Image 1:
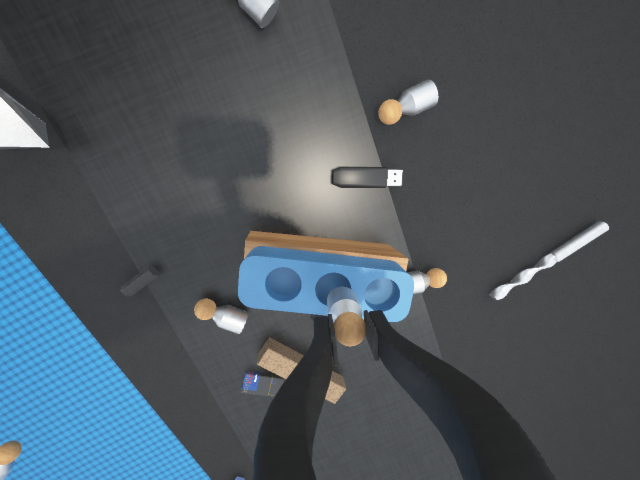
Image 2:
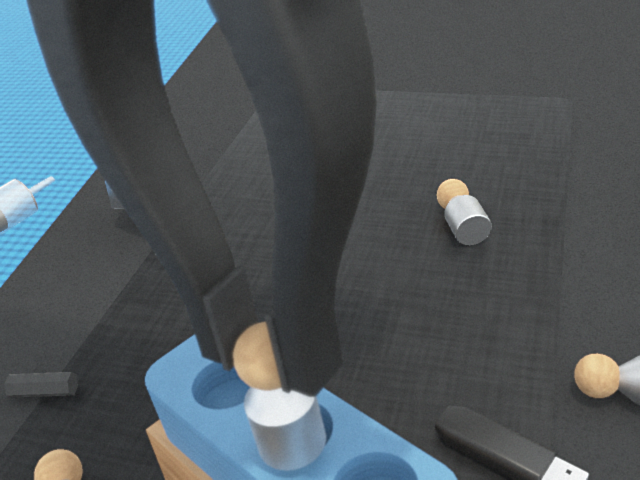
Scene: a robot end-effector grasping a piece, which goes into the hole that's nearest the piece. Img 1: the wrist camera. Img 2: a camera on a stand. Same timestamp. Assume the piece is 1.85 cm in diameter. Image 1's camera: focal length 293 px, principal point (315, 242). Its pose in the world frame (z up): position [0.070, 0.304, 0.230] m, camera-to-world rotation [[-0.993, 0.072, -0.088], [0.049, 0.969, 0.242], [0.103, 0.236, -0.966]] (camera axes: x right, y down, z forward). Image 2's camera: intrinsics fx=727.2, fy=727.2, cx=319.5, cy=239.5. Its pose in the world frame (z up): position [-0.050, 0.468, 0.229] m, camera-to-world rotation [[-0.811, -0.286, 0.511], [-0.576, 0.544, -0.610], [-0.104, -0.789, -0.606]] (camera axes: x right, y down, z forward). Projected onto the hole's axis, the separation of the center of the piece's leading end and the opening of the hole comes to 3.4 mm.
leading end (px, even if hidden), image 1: (341, 300)
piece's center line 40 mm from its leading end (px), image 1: (351, 336)
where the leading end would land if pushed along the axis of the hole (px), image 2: (294, 450)
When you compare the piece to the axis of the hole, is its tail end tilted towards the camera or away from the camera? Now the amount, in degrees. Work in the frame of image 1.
away, 1°
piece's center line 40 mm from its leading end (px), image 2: (261, 334)
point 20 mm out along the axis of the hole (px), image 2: (280, 379)
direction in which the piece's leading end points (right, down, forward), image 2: [0.16, 0.81, 0.57]
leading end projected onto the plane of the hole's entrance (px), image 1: (341, 298)
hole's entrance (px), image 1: (333, 289)
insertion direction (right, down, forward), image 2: [0.16, 0.82, 0.55]
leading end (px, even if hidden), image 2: (292, 442)
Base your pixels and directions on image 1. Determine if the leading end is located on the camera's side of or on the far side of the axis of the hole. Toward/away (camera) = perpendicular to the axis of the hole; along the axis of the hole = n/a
far side
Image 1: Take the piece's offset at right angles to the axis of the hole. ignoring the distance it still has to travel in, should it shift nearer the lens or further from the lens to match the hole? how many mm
nearer the lens, 6.6 mm
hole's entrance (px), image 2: (293, 429)
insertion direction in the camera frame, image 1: [-0.02, -0.23, 0.97]
